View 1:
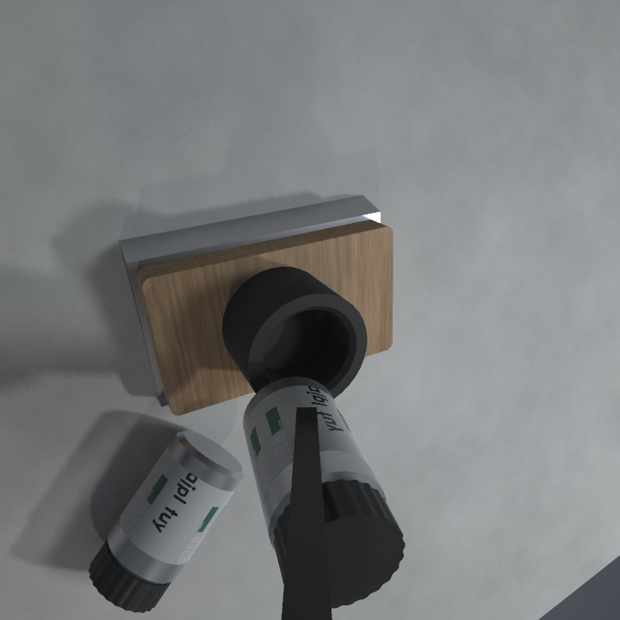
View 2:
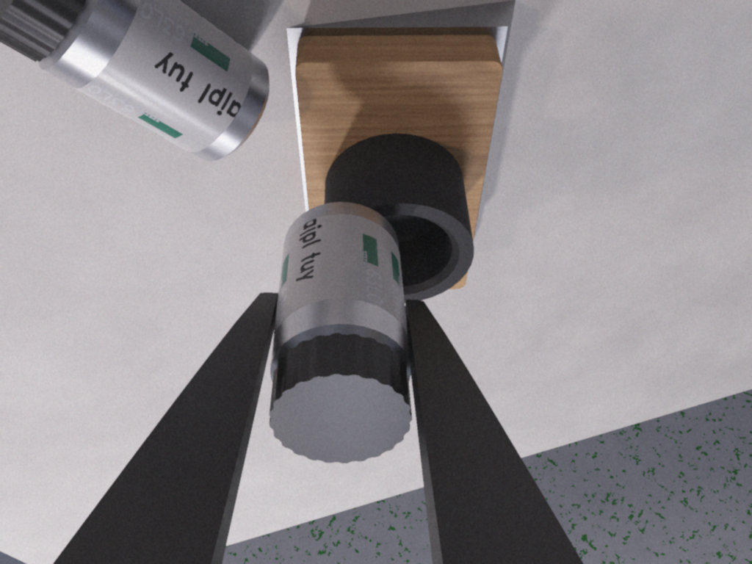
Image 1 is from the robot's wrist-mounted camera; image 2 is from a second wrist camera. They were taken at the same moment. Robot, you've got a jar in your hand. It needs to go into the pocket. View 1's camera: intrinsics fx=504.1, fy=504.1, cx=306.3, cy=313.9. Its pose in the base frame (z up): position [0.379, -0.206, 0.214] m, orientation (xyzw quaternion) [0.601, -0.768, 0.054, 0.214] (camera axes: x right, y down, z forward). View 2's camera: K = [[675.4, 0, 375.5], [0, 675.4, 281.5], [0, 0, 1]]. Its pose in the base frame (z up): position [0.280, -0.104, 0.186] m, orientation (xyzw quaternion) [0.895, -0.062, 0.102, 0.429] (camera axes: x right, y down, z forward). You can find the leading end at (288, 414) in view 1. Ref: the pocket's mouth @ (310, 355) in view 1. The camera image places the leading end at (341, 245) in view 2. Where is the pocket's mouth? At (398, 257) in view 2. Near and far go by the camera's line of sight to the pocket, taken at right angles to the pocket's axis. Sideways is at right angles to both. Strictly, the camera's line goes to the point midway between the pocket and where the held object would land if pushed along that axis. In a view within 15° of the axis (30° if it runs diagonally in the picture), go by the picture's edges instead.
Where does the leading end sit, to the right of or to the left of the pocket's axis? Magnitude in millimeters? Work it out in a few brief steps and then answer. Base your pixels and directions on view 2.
Leading end at (341, 245), pocket at (398, 257)
Gap along the axis ≈ 6.1 mm
Pushed straight in, it lands at (341, 230)
Its miss has a component of 55.8 px to the left
Scale that way ≈ 3.25 px/mm
Offset = 55.8 / 3.25 = 17.2 mm
So: 17.2 mm left
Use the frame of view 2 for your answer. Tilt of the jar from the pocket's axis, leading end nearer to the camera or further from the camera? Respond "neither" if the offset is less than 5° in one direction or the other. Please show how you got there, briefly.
Leading end at (341, 245)
50 mm back along its center line: (341, 373)
If it were straight, that would be at (339, 395)
The difference has a component of 18.7 px nearer to the camera
At about 2.11 px/mm, that's 18.7 / 2.11 = 8.9 mm
Its rear end leans asin(8.9 / 50) = 10° that way, so its leading end points further from the camera
So: further
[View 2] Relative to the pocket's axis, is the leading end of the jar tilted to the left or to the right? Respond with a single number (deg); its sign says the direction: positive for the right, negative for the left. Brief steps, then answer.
Leading end at (341, 245)
50 mm back along its center line: (341, 373)
If it were straight, that would be at (339, 395)
The difference has a component of 3.0 px to the right
At about 4.11 px/mm, that's 3.0 / 4.11 = 0.7 mm
Its rear end leans asin(0.7 / 50) = 1° that way, so its leading end points to the left
So: -1
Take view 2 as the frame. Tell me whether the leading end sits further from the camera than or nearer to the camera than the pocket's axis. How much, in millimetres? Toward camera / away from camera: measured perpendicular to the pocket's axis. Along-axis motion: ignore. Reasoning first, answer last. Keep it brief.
View 2: leading end at (341, 245), pocket at (398, 257)
View 1: leading end at (288, 414), pocket at (310, 355)
Let g be the gap along the axis, d the offset away from view 2's camera, and s the offset to the right in view 2
s ≈ -17.2 mm
In view 2 it looks -4.6 mm out along the axis: 0.75 g + 0.65 d + 0.03 s = -4.6
In view 1 it looks -20.3 mm across the axis (right is positive): 0.85 d + 0.53 s = -20.3
Solving: g = 6.0 mm, d = -13.2 mm
So: 13.2 mm nearer
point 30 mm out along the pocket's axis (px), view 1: (351, 397)
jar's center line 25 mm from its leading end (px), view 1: (306, 459)
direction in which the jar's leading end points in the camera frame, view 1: [-0.25, -0.40, 0.88]
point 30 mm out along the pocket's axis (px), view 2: (402, 336)
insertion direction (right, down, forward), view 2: [-0.02, -0.78, 0.63]
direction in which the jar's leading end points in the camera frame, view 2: [-0.04, -0.65, 0.76]
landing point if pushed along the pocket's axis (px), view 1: (282, 405)
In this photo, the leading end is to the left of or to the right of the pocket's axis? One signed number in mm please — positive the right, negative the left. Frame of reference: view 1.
-19.6
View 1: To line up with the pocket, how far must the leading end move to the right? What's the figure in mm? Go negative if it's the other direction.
19.6
